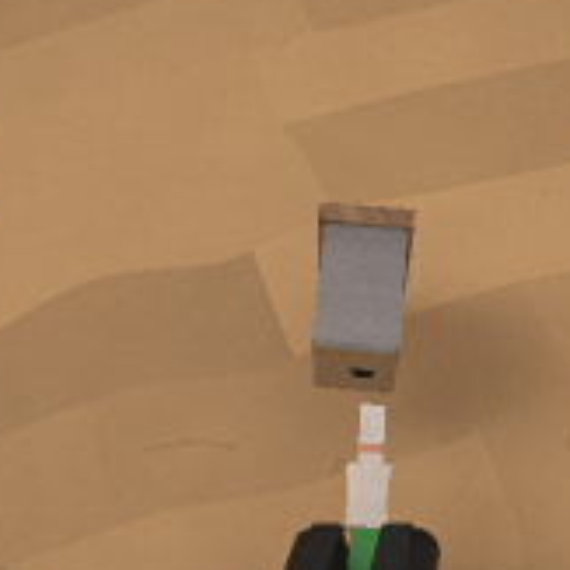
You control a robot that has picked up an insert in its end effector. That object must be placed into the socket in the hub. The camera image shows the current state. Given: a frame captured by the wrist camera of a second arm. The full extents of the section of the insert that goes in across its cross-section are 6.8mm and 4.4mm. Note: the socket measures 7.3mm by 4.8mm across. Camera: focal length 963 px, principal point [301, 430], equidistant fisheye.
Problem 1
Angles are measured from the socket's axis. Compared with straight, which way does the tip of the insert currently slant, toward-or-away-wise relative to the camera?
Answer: Toward the camera
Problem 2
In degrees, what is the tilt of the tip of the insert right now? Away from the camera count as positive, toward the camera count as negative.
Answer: -10°
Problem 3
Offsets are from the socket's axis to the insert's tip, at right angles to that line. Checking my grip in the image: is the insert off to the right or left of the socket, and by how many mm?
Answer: Right, 3.5 mm
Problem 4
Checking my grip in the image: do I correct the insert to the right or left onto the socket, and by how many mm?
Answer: Left, 3.5 mm
